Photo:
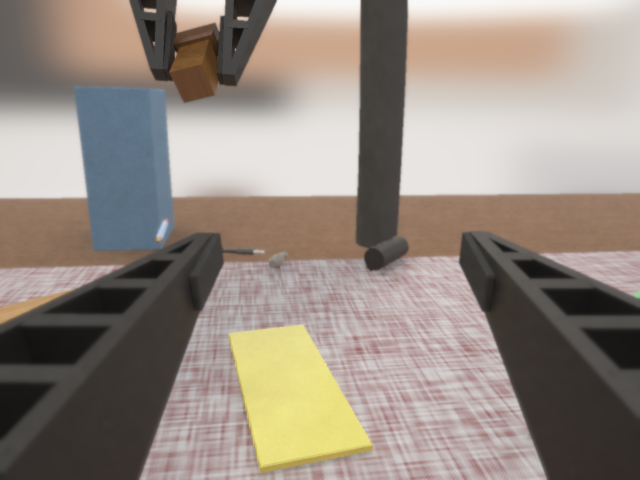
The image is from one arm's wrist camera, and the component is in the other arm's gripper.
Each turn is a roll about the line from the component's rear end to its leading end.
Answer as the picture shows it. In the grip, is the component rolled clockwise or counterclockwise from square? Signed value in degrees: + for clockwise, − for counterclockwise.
-19
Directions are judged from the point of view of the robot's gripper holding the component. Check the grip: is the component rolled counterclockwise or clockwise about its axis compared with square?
Clockwise
